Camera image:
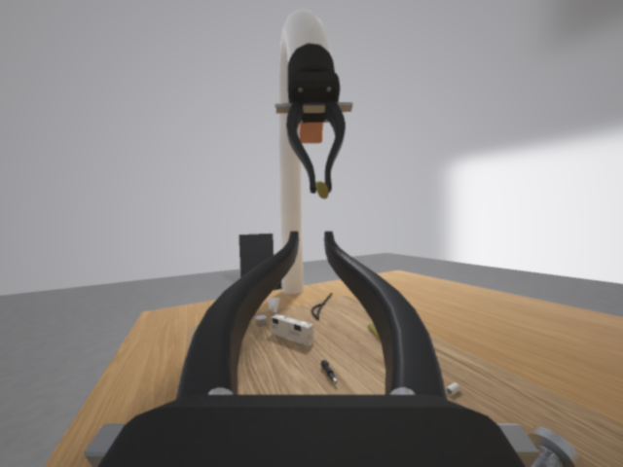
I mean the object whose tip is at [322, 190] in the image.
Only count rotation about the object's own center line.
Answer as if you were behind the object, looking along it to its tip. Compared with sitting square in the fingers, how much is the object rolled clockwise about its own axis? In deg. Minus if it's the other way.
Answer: 20
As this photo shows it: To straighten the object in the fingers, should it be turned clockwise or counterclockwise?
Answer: clockwise
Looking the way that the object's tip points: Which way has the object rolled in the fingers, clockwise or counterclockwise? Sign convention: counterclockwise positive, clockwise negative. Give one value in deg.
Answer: -20
